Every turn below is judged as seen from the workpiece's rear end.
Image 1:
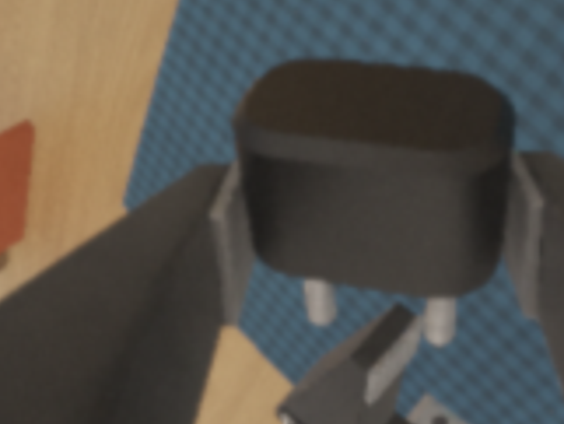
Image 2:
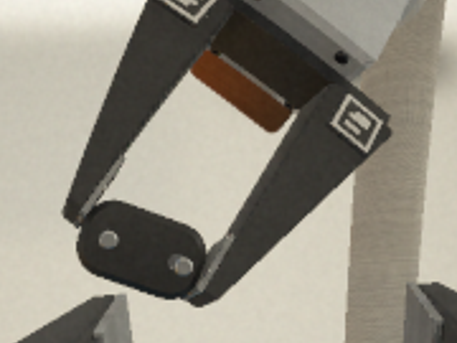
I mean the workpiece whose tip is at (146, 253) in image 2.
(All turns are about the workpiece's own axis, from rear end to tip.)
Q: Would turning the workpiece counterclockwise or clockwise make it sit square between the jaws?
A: Counterclockwise
